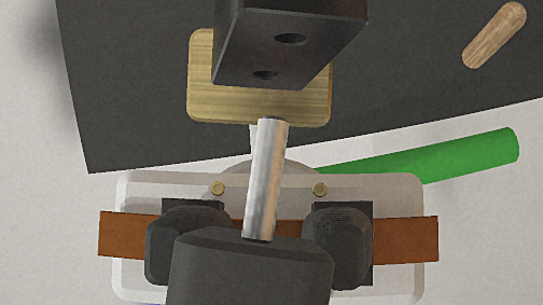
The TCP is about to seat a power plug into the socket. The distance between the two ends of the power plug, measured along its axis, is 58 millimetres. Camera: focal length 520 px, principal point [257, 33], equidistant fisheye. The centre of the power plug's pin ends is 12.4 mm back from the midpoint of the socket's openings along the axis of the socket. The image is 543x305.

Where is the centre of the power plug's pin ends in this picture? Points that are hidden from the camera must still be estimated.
[274, 128]
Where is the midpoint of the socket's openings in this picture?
[276, 59]
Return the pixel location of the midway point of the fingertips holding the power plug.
[252, 258]
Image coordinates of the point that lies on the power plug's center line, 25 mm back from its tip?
[251, 284]
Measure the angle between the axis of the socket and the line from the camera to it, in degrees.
71°
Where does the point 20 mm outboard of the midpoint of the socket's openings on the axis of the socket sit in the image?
[275, 177]
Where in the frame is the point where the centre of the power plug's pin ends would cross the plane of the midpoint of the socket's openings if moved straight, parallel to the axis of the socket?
[275, 54]
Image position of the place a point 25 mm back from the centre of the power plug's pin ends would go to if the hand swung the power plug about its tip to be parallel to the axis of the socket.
[271, 287]
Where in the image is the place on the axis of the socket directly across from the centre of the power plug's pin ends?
[276, 131]
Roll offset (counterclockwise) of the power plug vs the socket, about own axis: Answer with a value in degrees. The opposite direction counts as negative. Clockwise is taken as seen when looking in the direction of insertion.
12
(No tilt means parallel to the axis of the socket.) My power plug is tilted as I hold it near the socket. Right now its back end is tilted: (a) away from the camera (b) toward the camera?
a
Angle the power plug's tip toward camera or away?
away
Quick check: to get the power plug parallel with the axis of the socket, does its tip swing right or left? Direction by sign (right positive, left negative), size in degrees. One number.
-7
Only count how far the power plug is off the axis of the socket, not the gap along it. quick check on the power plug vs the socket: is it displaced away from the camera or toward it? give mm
toward the camera, 3 mm
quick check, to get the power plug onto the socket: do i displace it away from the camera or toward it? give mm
away from the camera, 3 mm
